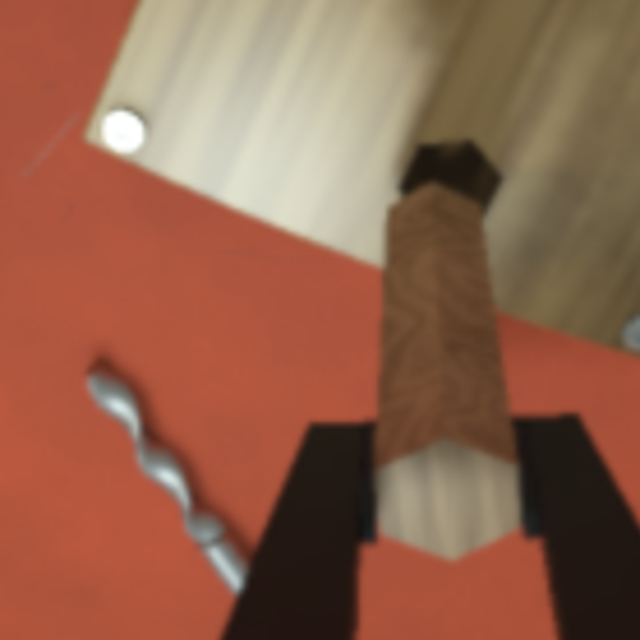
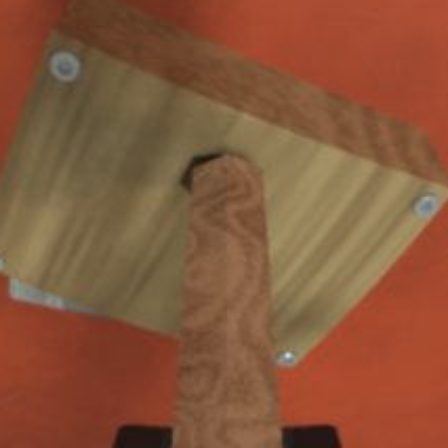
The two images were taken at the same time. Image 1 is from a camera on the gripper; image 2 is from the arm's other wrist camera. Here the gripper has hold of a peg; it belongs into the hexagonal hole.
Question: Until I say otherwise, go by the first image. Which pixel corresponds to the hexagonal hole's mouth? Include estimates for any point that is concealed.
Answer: (450, 184)
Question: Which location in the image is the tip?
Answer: (434, 230)
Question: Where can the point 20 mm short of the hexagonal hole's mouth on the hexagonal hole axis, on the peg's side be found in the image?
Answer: (455, 243)
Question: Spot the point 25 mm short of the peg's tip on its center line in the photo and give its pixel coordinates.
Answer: (438, 308)
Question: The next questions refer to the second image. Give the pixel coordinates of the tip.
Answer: (227, 183)
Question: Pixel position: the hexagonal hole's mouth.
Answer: (215, 180)
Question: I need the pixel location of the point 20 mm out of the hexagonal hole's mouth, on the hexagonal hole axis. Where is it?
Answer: (213, 244)
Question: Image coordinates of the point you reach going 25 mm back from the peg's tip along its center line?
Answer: (227, 277)
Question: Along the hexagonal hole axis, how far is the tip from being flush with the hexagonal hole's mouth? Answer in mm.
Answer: 6.7 mm
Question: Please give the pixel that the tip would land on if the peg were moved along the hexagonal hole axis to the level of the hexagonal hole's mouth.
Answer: (228, 164)
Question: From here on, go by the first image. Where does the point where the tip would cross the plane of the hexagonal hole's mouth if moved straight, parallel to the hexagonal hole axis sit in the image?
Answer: (433, 211)
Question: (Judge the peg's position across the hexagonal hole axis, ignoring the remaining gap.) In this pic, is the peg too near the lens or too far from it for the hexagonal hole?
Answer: Too far
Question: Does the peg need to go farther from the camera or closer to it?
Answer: Closer to the camera, by 4.5 mm.
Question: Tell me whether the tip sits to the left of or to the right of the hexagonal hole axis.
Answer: left
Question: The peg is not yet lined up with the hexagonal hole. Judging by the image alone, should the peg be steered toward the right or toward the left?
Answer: Toward the right
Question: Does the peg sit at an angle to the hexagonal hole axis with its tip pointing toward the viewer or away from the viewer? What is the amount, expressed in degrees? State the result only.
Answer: 2° away
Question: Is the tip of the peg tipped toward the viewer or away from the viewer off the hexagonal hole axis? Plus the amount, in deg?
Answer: 2° away
